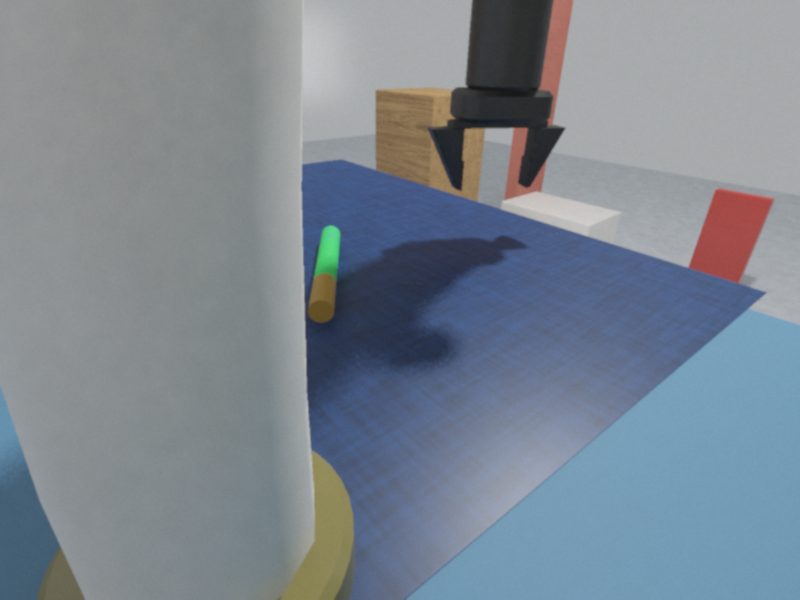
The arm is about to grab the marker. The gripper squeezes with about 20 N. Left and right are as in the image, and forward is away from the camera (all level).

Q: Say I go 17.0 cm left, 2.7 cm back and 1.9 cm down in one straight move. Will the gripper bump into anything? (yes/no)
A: no
